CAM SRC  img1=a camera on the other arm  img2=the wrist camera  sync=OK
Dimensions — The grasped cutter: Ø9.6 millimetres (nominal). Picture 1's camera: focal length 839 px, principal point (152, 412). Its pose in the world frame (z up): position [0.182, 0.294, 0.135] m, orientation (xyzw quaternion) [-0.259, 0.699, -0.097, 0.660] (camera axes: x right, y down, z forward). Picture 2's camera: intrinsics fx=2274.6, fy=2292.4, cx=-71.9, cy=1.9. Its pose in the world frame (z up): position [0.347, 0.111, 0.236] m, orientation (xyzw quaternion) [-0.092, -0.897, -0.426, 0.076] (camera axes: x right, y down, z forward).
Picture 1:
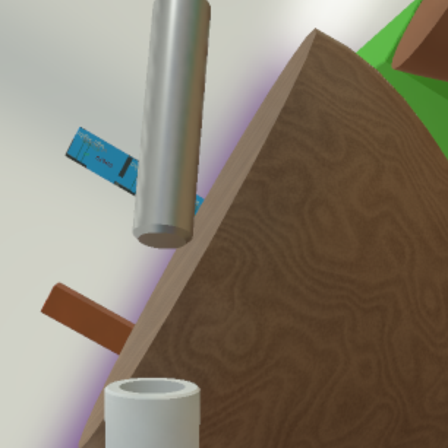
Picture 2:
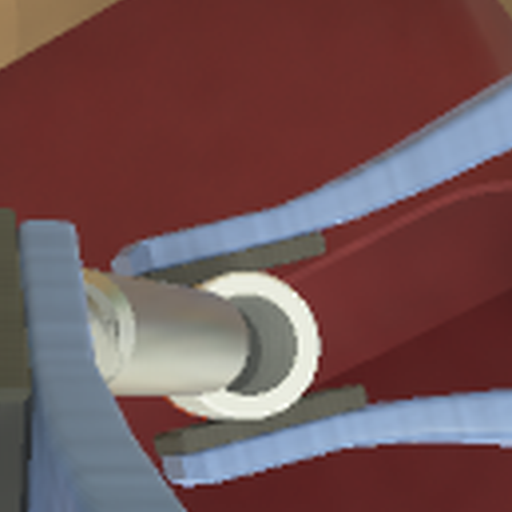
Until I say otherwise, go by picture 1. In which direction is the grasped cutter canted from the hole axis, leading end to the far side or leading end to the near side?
Near side
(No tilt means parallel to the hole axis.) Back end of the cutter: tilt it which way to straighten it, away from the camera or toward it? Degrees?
Toward the camera, 21°
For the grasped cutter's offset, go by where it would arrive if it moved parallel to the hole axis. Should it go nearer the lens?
Yes
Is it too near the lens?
No
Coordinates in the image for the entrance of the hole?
(152, 386)
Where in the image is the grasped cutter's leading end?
(162, 240)
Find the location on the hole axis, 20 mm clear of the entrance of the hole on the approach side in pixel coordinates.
(152, 256)
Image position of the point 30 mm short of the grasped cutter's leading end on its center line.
(177, 64)
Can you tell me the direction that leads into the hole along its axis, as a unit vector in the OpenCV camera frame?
[0.00, 0.97, 0.23]
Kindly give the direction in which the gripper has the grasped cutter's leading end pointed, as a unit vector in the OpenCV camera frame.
[-0.08, 0.99, -0.13]
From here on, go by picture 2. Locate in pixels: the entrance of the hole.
(247, 344)
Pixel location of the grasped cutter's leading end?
(200, 342)
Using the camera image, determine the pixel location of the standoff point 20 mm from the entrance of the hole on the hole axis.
(281, 338)
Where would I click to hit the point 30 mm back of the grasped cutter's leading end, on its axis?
(110, 334)
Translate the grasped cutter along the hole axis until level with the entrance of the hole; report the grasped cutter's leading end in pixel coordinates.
(170, 348)
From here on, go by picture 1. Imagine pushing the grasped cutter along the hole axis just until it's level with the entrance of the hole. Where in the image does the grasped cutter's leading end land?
(161, 376)
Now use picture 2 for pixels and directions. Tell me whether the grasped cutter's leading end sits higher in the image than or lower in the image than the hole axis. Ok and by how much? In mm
Lower, 0.4 mm
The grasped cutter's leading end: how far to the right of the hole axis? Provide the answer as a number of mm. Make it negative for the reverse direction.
-7.9
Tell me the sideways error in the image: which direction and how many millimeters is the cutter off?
Left, 7.9 mm
